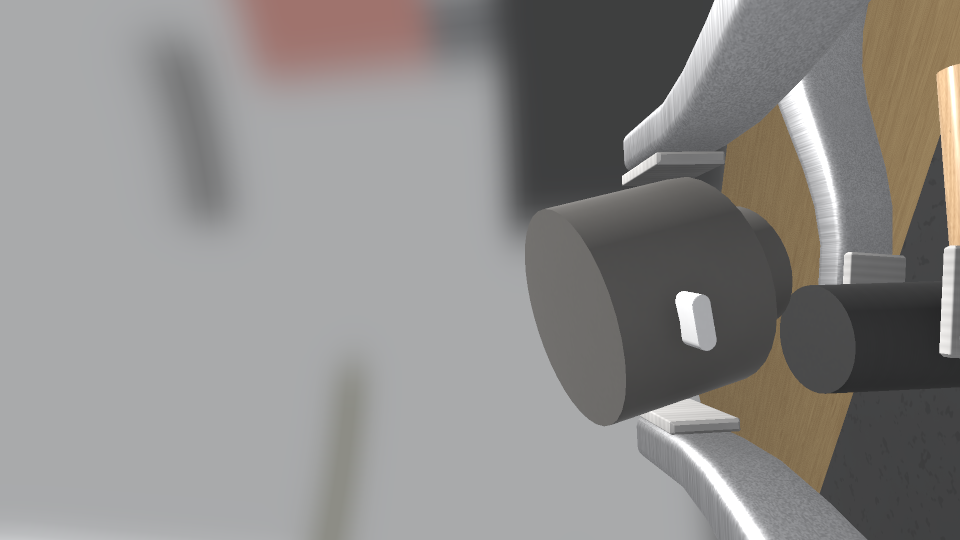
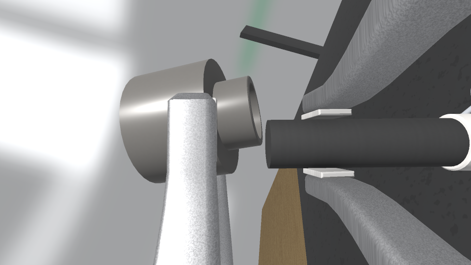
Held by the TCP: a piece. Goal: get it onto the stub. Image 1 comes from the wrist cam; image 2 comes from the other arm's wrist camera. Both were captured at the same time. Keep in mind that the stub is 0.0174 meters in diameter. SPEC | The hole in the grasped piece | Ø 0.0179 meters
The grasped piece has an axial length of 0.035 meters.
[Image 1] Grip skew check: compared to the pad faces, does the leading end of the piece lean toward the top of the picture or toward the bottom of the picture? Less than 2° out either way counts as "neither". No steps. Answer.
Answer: up

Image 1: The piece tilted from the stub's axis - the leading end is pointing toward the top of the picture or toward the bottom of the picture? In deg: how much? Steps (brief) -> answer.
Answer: Leading end at [744, 265]
30 mm back along its center line: [595, 308]
If it were straight, that would be at [581, 270]
The difference has a component of 39.6 px toward the bottom of the picture
At about 5.78 px/mm, that's 39.6 / 5.78 = 6.9 mm
Its rear end leans asin(6.9 / 30) = 13° that way, so its leading end points toward the top of the picture
Answer: up, 13°

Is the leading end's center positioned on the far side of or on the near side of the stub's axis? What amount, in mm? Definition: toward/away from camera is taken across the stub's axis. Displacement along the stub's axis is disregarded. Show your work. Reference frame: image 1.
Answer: Image 1: leading end at [744, 265], stub at [813, 338]
Image 2: leading end at [255, 110], stub at [267, 144]
Let g be the gap along the axis, d the offset away from image 1's camera, and s the offset downward in image 1
s ≈ -12.9 mm
In image 1 it looks 9.2 mm out along the axis: 0.81 g + 0.58 d + 0.05 s = 9.2
In image 2 it looks -10.5 mm across the axis (down is positive): -1.0 d + 0.07 s = -10.5
Solving: g = 5.3 mm, d = 9.6 mm
Answer: far side, 9.6 mm

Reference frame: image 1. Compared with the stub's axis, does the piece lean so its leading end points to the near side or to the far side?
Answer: far side
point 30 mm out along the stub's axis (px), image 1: [633, 346]
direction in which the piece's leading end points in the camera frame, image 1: [0.95, -0.24, 0.22]
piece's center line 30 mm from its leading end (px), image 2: [168, 126]
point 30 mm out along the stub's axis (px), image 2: [184, 145]
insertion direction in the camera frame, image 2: [1.00, -0.01, 0.00]
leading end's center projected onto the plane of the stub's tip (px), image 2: [272, 110]
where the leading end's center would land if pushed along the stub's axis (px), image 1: [771, 264]

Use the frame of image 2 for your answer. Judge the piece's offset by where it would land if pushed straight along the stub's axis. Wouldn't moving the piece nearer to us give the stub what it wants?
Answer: No

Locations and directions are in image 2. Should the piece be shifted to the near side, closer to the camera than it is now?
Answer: No
